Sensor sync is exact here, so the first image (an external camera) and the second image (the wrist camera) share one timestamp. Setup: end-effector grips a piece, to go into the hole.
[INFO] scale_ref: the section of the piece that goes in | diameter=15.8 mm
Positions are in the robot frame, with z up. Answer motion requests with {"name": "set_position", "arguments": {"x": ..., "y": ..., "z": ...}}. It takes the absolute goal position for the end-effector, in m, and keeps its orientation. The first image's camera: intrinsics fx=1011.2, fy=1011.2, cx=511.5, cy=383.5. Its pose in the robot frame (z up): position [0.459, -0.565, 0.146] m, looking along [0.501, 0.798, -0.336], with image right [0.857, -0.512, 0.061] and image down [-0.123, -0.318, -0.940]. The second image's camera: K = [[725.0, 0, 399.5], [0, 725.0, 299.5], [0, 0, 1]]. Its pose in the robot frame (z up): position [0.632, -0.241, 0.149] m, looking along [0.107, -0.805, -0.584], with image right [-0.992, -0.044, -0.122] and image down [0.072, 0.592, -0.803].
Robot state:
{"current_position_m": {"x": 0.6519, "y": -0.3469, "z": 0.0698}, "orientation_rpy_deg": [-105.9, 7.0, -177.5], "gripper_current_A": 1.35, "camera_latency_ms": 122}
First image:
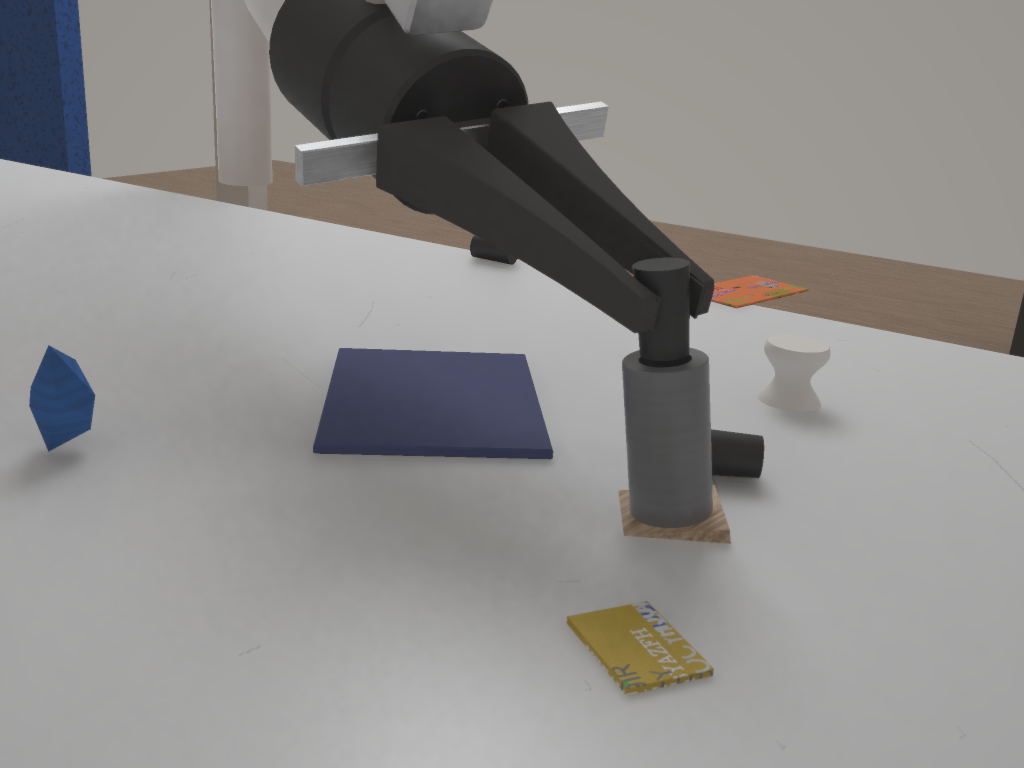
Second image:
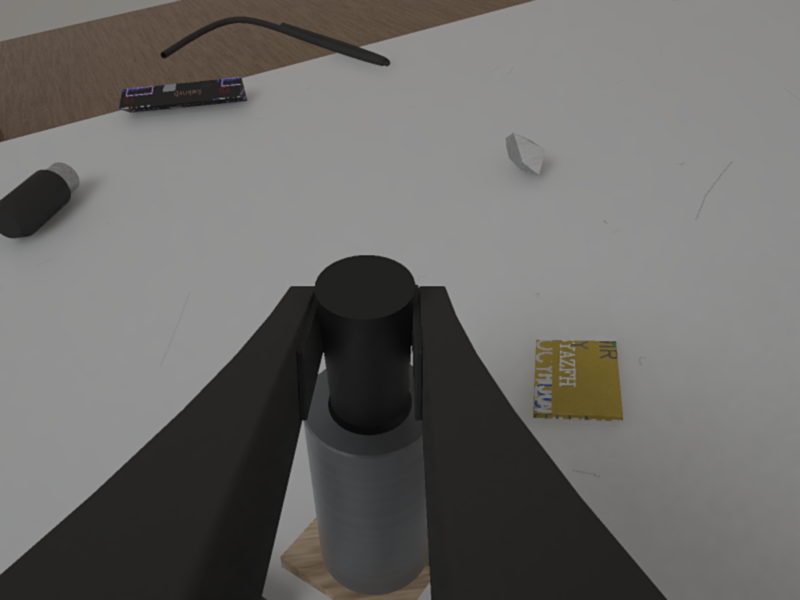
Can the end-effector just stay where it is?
{"name": "set_position", "arguments": {"x": 0.6519, "y": -0.3469, "z": 0.0698}}

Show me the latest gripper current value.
1.35 A

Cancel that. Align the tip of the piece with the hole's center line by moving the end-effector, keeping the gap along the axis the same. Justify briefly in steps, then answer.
Now at {"x": 0.6519, "y": -0.3469, "z": 0.0698}
Move by {"x": 0.0000, "y": -0.0001, "z": 0.0000}
x: 0.6519 + 0.0000 = 0.6519
y: -0.3469 - 0.0001 = -0.3470
z: 0.0698 + 0.0000 = 0.0698
Final answer: {"name": "set_position", "arguments": {"x": 0.6519, "y": -0.3470, "z": 0.0698}}
